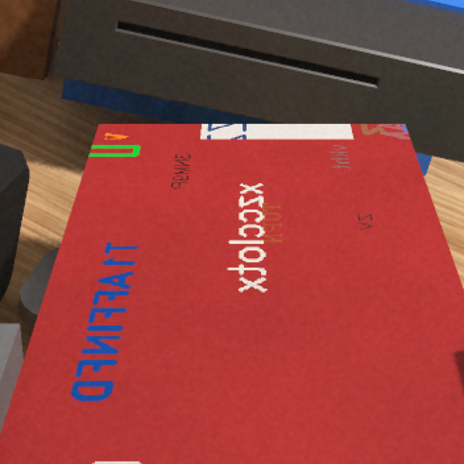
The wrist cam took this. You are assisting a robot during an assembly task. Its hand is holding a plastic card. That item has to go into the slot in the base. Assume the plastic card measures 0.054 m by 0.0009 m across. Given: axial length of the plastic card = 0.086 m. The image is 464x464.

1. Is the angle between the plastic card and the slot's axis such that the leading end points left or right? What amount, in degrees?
0 degrees

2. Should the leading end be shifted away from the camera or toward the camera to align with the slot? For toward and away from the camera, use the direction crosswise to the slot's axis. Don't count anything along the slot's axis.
Toward

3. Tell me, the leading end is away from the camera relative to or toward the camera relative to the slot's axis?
Away

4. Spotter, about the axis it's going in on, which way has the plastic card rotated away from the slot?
Counterclockwise

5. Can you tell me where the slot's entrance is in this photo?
(248,54)

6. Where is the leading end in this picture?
(252,125)

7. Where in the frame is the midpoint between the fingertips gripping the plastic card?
(256,363)

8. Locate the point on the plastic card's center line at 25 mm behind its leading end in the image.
(253,202)

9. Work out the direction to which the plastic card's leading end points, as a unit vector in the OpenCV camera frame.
[0.00, -0.34, 0.94]

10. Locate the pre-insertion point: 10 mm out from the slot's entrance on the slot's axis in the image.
(249,74)

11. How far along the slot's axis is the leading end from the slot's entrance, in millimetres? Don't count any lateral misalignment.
28.2 mm

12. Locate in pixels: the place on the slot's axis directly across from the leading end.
(249,117)

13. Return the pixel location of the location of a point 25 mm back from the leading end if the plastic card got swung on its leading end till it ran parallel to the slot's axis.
(253,202)

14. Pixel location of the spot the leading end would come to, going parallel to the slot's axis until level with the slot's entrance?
(250,61)
